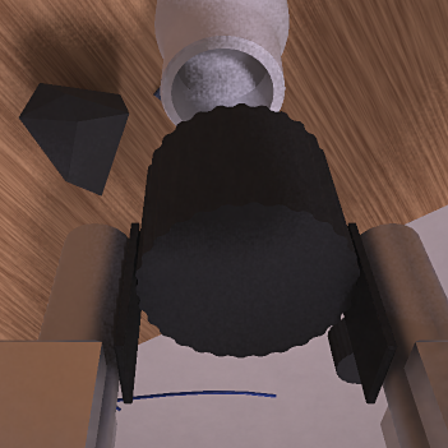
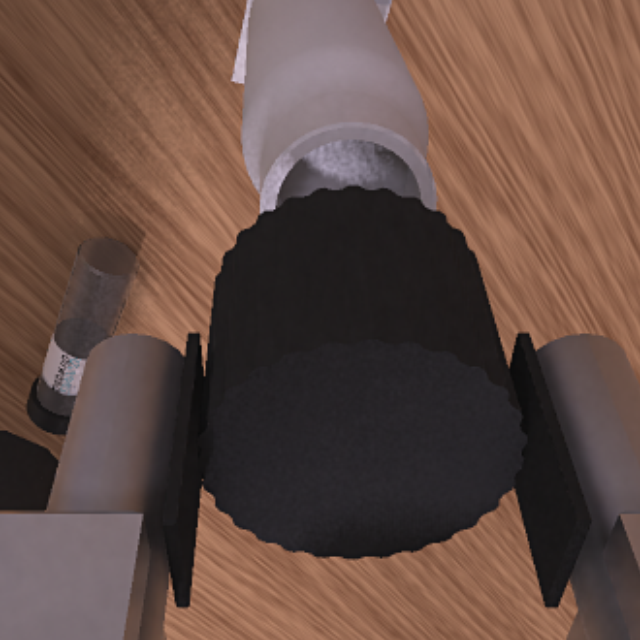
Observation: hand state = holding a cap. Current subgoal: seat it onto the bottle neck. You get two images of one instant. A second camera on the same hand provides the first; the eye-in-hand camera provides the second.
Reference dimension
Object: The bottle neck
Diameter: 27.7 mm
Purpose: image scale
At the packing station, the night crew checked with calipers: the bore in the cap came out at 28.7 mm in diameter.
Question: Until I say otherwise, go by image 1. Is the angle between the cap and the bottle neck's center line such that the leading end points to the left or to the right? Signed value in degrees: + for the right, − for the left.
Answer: -2
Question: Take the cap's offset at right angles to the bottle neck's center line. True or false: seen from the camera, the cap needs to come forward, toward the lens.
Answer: True
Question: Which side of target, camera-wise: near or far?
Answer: Far.
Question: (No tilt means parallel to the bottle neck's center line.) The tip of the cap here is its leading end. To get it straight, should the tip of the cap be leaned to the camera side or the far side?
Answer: Lean it 7° to the camera side.
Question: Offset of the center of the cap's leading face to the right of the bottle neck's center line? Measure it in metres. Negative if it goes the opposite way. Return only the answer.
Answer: 0.0026
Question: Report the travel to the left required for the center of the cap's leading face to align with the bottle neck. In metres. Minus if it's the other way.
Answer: 0.0026
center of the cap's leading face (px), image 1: (236, 185)
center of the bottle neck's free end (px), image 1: (222, 95)
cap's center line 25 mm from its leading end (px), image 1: (245, 281)
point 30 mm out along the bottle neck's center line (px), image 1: (223, 188)
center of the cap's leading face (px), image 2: (346, 302)
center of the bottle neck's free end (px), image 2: (348, 210)
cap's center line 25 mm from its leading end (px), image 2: (359, 449)
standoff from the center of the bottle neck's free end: 0.0285 m
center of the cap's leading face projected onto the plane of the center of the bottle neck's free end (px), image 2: (331, 207)
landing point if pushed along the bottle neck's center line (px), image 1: (233, 97)
